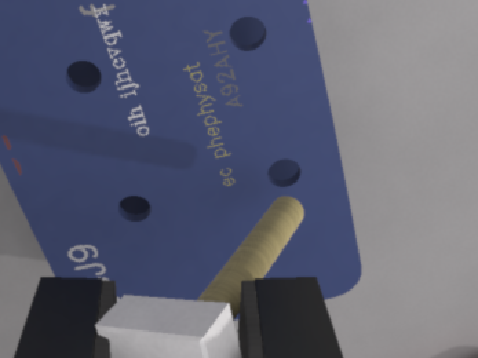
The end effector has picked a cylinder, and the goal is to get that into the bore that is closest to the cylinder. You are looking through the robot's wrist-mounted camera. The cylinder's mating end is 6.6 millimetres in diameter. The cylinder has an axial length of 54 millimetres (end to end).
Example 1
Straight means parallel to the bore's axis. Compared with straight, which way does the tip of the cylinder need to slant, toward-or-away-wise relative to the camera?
Toward the camera

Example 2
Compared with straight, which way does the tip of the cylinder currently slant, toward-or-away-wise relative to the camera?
Away from the camera

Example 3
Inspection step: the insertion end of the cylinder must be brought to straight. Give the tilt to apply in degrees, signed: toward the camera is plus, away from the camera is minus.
13°

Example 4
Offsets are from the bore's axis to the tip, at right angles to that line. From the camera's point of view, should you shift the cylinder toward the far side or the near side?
The far side

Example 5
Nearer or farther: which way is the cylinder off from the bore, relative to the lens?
Nearer

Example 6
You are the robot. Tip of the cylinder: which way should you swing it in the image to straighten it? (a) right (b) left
b

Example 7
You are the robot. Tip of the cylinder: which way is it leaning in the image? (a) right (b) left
a
